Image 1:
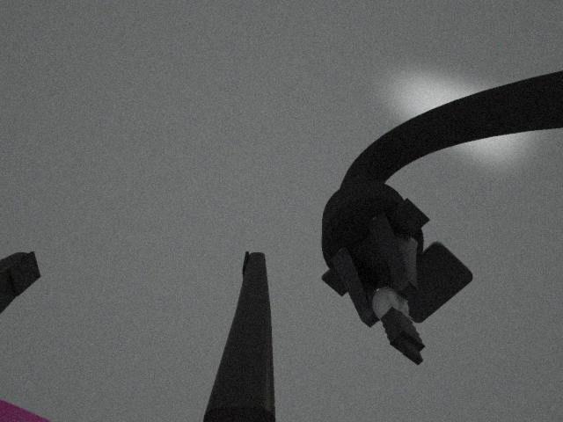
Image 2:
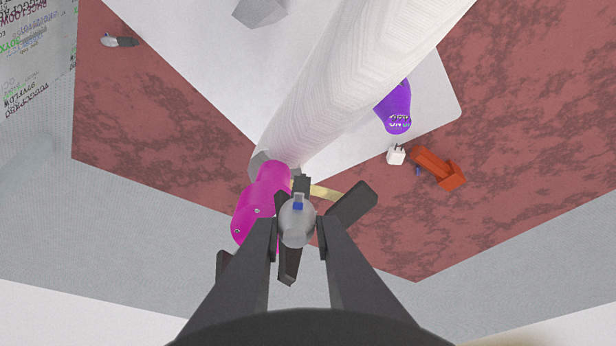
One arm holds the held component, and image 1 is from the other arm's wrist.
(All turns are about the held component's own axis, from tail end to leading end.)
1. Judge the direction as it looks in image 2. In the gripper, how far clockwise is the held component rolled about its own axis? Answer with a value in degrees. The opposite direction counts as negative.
5.0
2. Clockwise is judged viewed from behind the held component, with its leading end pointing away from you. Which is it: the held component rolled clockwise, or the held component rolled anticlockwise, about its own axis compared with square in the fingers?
Clockwise
